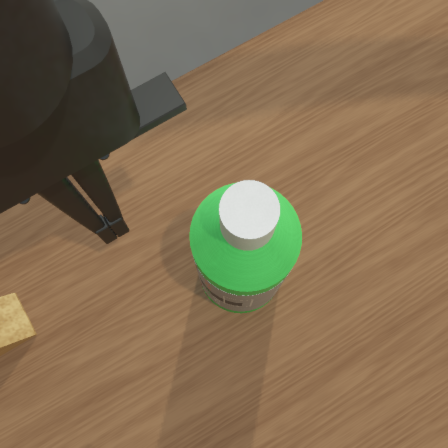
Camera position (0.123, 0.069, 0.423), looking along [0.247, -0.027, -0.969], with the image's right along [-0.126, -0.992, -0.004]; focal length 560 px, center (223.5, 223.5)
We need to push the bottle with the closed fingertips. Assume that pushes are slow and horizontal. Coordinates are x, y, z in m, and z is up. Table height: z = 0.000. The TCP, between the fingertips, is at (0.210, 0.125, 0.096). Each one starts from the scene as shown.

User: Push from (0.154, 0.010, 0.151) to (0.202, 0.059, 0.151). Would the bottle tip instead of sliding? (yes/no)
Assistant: yes

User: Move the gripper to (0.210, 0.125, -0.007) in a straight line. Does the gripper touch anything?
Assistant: Yes.
